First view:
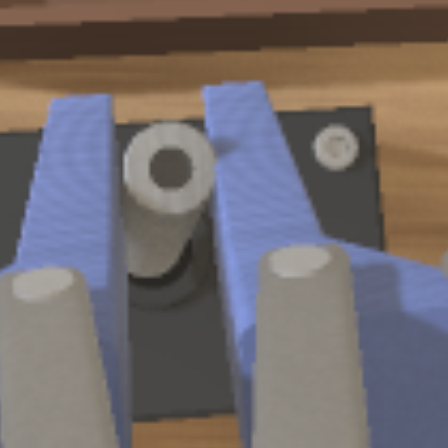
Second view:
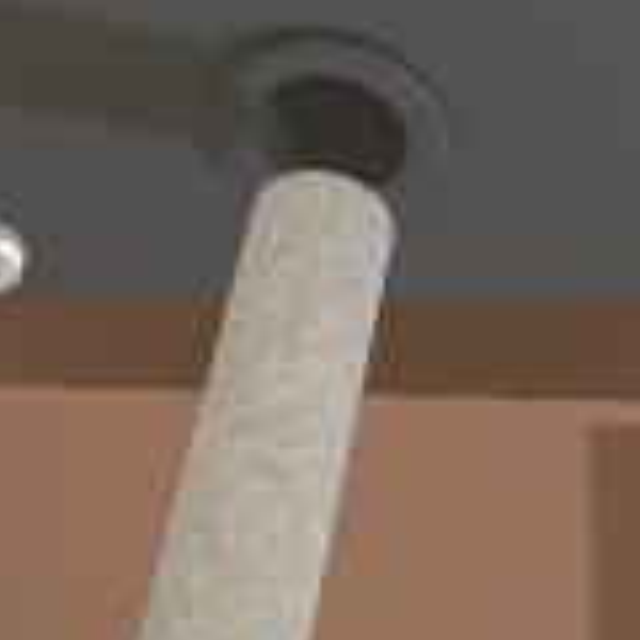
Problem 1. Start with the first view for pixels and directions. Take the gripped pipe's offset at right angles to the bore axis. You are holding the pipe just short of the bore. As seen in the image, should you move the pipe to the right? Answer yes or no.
Yes
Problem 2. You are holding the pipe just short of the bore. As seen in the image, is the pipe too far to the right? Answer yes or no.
No
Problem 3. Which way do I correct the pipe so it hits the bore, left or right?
right
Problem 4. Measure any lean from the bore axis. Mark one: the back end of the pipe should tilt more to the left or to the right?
left
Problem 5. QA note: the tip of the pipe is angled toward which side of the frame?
Left
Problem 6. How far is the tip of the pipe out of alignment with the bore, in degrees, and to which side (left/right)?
3 degrees, left
